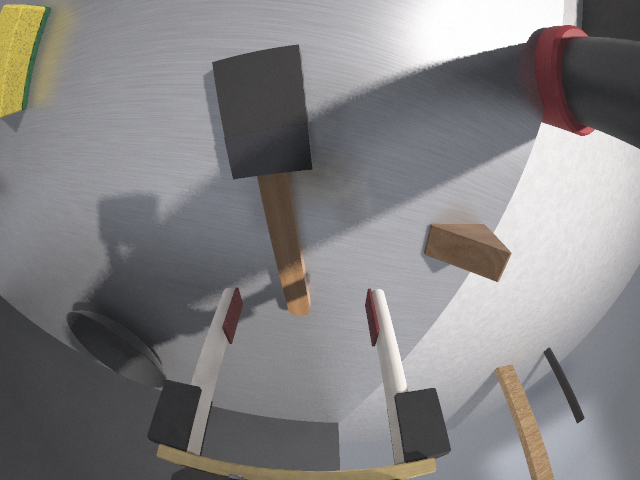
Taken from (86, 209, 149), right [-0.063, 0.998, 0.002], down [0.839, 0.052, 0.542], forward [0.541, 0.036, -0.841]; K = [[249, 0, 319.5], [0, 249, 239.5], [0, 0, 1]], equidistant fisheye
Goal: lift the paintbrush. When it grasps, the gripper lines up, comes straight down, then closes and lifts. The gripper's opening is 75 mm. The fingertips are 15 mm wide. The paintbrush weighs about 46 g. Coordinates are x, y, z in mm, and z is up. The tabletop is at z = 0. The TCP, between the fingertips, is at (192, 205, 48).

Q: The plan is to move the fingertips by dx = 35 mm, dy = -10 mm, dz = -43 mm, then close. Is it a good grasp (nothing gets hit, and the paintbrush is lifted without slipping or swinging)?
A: Yes

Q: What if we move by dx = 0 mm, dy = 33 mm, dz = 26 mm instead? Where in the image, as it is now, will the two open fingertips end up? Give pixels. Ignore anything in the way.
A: (290, 335) and (428, 329)

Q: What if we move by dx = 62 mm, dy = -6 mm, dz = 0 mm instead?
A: (245, 349) and (342, 351)

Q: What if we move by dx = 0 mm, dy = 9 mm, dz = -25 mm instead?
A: (262, 271) and (374, 270)

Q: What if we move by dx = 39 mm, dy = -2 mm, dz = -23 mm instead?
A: (252, 309) and (349, 310)
